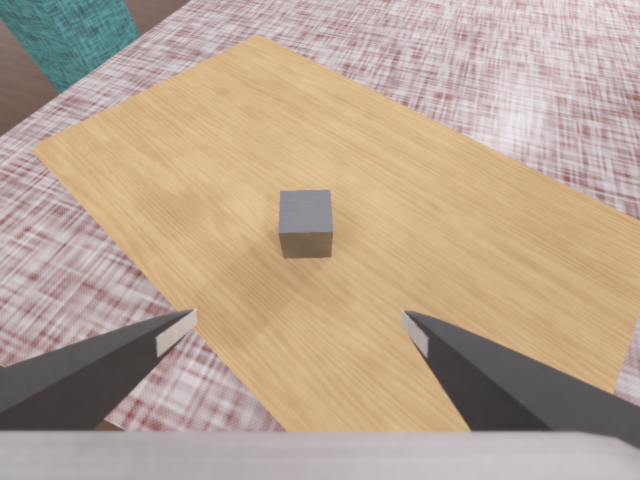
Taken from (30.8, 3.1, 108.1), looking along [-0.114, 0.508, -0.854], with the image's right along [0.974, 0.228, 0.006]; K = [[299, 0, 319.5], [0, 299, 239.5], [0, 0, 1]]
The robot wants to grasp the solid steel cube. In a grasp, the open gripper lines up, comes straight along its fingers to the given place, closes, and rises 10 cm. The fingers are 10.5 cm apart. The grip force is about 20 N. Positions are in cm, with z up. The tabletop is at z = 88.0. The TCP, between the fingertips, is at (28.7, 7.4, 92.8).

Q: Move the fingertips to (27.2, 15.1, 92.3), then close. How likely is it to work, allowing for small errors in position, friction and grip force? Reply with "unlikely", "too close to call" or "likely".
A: unlikely
